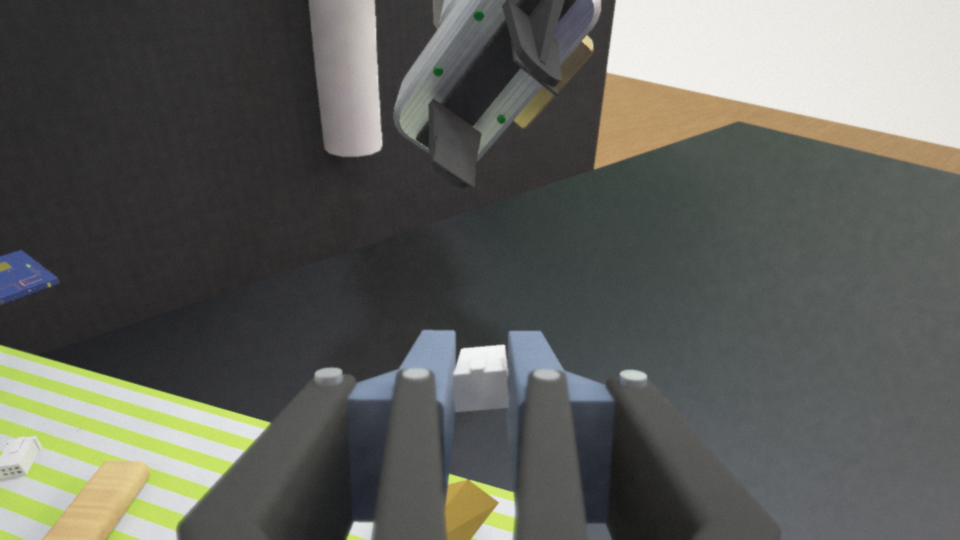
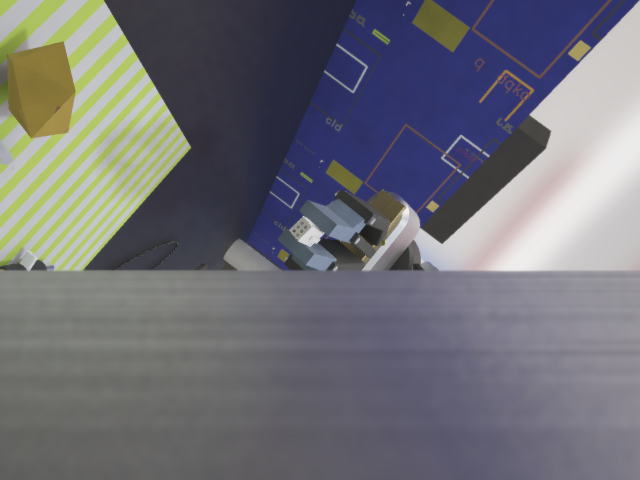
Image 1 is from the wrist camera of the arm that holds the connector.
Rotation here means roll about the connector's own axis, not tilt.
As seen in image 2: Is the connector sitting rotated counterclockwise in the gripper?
No
